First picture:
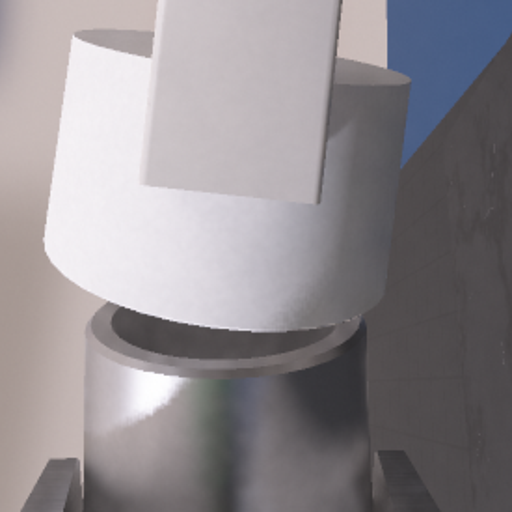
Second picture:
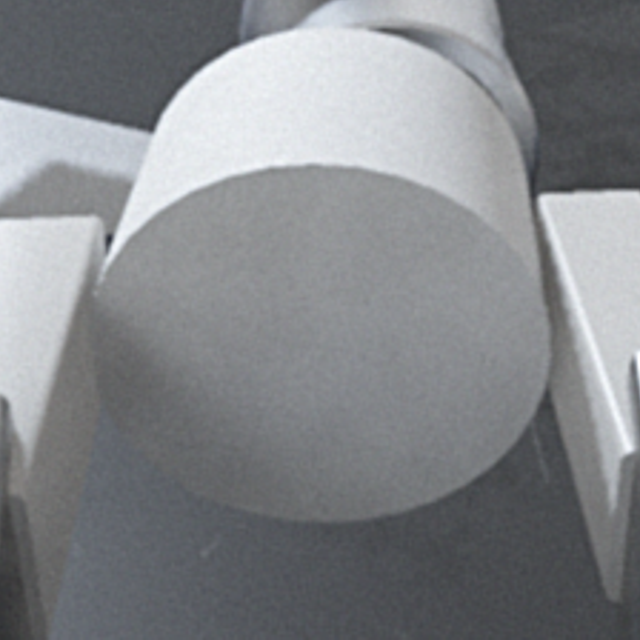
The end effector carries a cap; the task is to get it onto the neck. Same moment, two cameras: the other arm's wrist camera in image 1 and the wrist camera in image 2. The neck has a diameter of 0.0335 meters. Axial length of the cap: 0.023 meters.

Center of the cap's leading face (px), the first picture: (215, 253)
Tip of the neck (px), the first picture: (225, 314)
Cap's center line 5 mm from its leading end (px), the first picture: (221, 209)
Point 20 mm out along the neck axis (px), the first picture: (223, 144)
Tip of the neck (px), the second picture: (390, 165)
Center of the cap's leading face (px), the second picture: (336, 194)
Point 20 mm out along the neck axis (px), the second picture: (405, 259)
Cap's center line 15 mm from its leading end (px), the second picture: (326, 293)
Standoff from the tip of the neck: 8.6 mm
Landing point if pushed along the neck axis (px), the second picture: (334, 158)
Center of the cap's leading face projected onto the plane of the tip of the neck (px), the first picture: (216, 333)

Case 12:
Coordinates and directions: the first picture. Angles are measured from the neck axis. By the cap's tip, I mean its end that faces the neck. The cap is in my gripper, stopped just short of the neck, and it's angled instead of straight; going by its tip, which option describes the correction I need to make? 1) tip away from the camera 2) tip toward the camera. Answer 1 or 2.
2

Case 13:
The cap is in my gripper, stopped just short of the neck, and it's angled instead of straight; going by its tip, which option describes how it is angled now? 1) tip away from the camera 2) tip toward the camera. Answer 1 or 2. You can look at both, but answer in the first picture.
1

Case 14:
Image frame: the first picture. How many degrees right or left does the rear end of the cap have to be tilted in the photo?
8° left.

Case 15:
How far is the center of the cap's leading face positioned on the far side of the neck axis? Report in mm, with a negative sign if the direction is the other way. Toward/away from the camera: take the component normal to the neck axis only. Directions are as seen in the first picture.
-6.1

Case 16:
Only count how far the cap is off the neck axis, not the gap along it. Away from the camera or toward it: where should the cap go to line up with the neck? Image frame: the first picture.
Away from it

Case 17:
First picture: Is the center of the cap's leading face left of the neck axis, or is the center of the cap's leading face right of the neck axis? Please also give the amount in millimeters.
1.1 mm left
